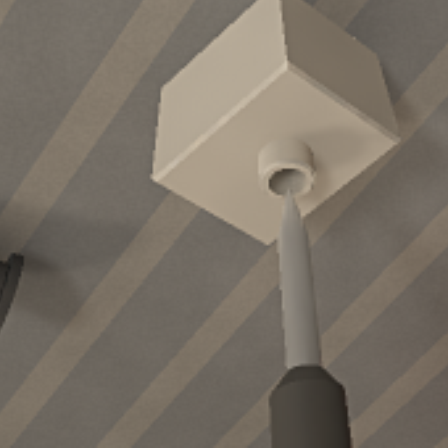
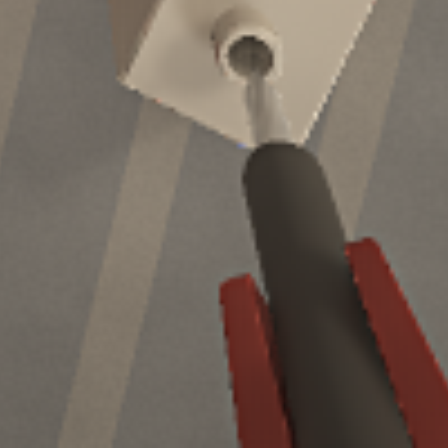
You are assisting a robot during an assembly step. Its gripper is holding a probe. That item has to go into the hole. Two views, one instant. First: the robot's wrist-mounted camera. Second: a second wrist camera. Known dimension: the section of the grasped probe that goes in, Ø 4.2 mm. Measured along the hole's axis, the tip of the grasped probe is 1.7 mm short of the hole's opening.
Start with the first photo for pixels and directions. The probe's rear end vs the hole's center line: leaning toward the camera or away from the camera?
away
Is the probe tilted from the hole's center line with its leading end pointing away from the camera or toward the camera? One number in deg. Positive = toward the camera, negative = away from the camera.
+9
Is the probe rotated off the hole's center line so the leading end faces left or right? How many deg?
right, 1°
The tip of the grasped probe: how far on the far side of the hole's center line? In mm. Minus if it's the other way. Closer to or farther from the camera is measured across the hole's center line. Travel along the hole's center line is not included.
-1
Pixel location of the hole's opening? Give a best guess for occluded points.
(287, 182)
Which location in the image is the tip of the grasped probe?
(289, 190)
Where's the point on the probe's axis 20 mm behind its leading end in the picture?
(304, 365)
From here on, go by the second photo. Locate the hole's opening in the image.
(250, 58)
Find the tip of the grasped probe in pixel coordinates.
(254, 71)
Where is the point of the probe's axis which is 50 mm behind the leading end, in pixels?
(342, 394)
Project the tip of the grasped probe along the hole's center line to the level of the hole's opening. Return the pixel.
(251, 62)
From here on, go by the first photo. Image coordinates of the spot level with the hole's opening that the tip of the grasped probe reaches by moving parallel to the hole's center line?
(288, 179)
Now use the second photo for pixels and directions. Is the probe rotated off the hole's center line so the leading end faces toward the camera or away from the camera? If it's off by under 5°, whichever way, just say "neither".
away
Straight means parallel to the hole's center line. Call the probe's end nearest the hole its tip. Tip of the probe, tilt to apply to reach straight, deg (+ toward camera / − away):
9°
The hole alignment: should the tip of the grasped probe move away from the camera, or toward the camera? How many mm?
toward, 1 mm
